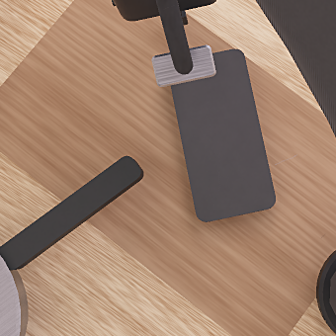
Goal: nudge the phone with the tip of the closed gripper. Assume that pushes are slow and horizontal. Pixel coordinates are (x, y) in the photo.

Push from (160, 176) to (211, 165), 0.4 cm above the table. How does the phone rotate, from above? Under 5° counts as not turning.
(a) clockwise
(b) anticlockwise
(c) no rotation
b
